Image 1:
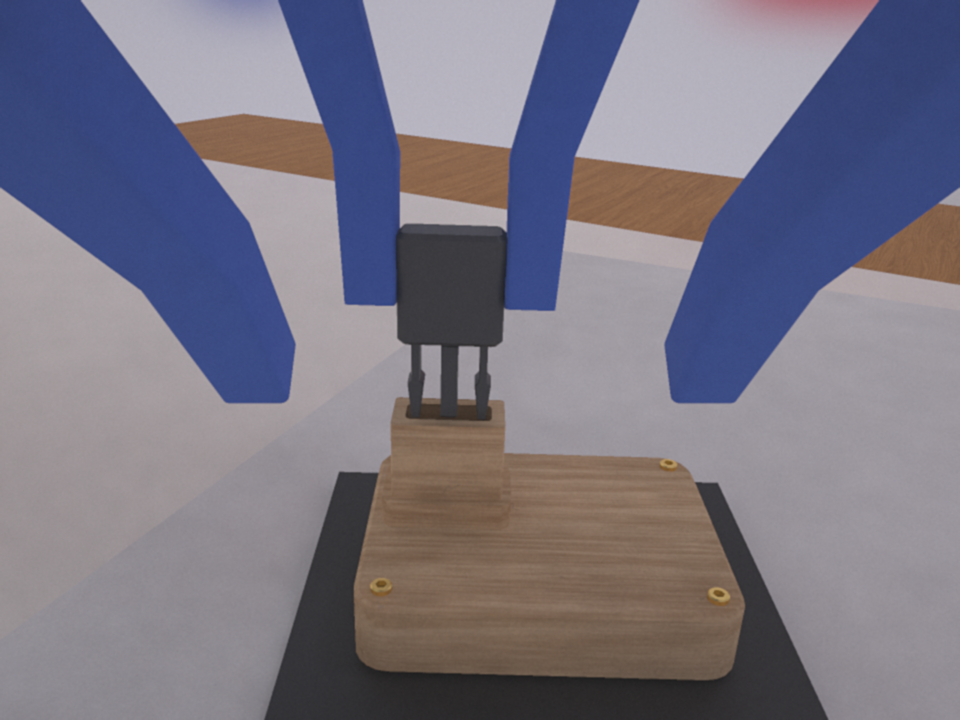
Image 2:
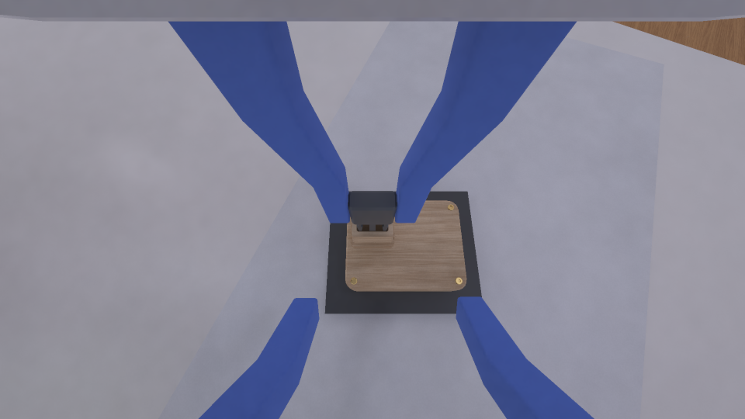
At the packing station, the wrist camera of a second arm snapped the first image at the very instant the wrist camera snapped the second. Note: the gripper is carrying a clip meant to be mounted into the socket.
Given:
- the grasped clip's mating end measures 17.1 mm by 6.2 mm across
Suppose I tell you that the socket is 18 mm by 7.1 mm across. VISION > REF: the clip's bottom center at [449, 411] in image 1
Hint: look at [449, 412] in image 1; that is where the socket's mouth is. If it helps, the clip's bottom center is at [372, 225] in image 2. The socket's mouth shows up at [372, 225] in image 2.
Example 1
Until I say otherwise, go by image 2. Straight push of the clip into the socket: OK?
Yes. It's lined up and straight, so push it straight in.
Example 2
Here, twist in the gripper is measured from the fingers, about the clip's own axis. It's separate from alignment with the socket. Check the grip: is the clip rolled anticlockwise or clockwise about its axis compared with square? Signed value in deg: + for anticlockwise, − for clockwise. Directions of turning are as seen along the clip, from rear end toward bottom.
0.0
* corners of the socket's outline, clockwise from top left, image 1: [407, 403], [491, 405], [491, 421], [404, 418]
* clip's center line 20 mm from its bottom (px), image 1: [450, 322]
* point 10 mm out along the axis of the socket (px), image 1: [449, 368]
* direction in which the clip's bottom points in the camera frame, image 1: [-0.03, 0.91, 0.41]
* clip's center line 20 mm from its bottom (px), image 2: [372, 214]
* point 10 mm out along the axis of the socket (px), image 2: [372, 220]
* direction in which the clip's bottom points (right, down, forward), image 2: [0.00, 0.34, 0.94]
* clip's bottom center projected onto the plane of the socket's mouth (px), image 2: [372, 225]
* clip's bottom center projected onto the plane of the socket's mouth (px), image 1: [449, 412]
